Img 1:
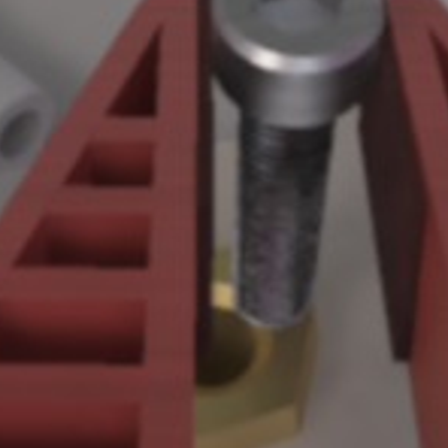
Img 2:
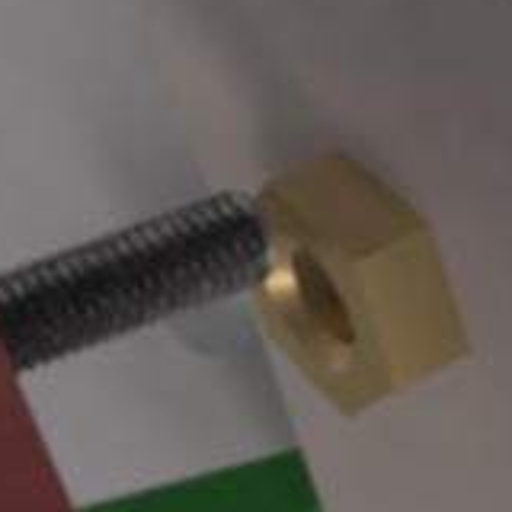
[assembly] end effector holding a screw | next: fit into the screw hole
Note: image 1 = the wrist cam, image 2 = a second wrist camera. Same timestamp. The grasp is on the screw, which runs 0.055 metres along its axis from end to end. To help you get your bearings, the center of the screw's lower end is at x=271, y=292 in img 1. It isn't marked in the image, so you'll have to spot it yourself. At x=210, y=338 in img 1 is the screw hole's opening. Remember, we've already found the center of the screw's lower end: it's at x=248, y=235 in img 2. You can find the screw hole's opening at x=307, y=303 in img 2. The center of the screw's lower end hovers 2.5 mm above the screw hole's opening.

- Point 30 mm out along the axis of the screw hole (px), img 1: x=176, y=202
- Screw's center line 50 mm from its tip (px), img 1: x=295, y=29
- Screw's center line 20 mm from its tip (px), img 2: x=66, y=302
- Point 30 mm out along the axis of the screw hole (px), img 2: x=39, y=439
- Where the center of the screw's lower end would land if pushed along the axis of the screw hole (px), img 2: x=270, y=224
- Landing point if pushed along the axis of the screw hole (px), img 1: x=273, y=303
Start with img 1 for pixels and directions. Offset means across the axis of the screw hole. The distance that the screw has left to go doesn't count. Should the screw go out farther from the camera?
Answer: No
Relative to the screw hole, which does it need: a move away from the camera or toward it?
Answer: toward
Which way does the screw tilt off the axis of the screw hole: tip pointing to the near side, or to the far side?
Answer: Far side
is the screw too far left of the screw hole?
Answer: no
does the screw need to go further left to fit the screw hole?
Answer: yes
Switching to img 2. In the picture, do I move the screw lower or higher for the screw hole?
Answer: Move it lower in the picture.
